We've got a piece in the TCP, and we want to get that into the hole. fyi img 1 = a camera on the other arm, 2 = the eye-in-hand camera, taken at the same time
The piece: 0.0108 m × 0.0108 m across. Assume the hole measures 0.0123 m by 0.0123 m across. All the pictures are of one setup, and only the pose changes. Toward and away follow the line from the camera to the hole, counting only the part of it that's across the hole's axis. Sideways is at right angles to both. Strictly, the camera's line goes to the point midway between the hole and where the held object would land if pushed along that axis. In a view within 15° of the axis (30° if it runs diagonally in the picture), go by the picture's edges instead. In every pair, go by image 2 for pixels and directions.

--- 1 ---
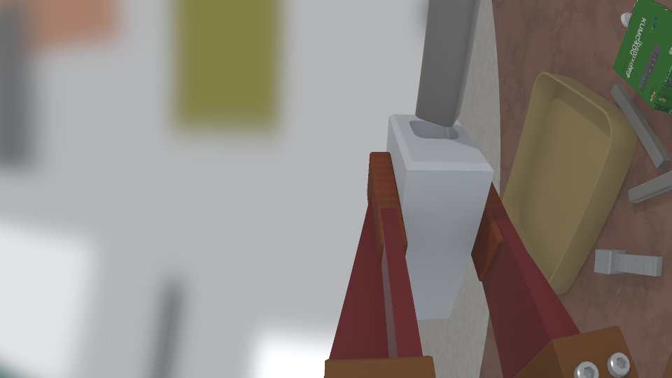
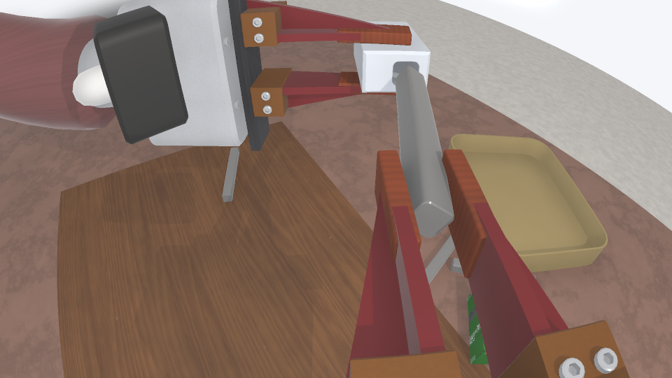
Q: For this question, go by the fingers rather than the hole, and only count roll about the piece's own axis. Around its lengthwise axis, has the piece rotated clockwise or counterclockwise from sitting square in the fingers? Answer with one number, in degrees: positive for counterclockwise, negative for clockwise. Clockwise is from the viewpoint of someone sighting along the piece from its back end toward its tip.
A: -31.5
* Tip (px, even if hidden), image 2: (409, 78)
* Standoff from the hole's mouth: 0.37 cm

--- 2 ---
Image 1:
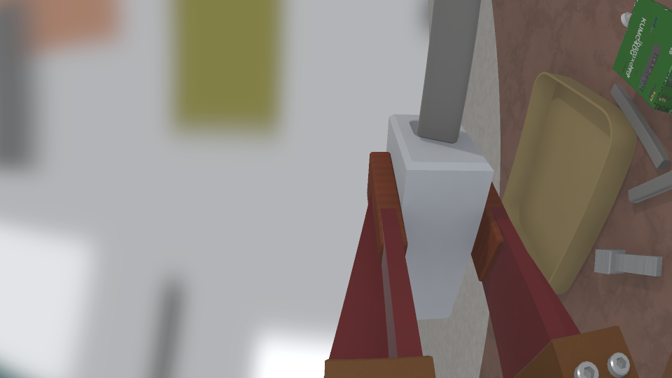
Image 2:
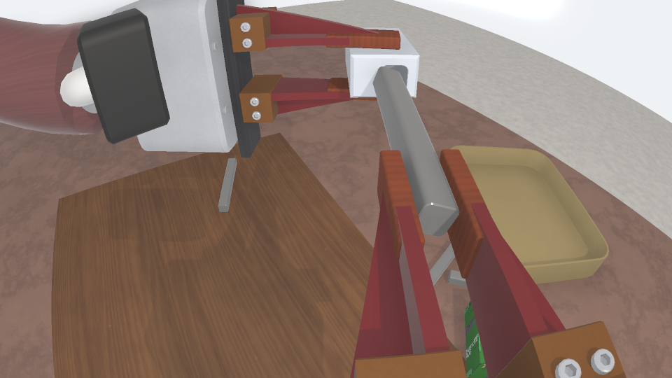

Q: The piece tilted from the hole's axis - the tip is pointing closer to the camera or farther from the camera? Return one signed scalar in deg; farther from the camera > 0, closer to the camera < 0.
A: -2.4

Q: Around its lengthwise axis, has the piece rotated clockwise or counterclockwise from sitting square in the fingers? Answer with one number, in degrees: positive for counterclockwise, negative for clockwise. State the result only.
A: -19.2
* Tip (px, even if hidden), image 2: (386, 78)
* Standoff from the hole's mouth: 0.04 cm

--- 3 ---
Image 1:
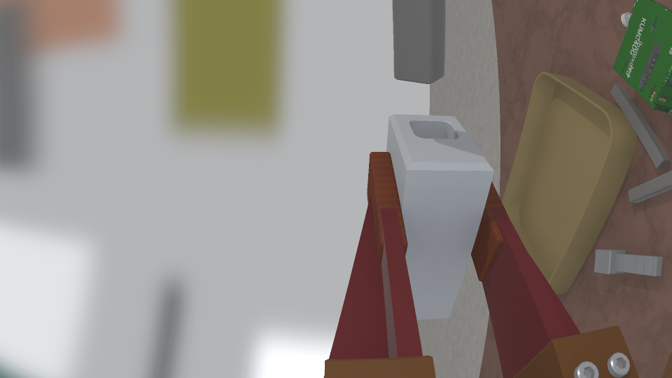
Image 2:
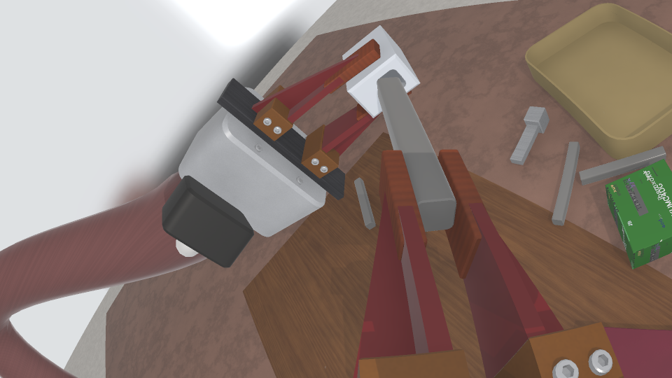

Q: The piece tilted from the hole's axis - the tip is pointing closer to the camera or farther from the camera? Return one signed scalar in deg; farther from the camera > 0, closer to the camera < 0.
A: 4.1

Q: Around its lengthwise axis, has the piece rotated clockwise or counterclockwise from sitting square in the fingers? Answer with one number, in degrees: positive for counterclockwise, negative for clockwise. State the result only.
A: 5.0
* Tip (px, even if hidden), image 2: (388, 88)
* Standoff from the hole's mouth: 1.44 cm

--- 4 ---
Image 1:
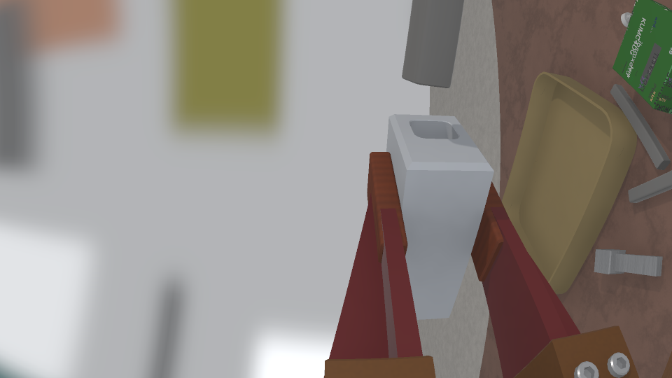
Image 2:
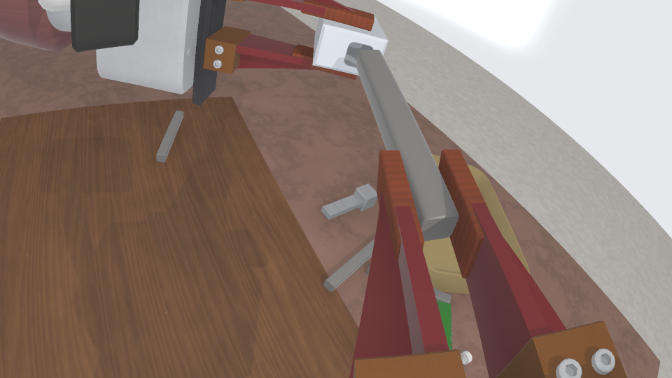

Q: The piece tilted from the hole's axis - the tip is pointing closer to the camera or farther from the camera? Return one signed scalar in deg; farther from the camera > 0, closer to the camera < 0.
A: -9.6

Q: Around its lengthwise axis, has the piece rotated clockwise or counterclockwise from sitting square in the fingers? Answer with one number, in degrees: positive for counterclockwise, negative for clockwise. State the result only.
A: -0.5
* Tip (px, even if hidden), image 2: (368, 60)
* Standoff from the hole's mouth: 1.22 cm
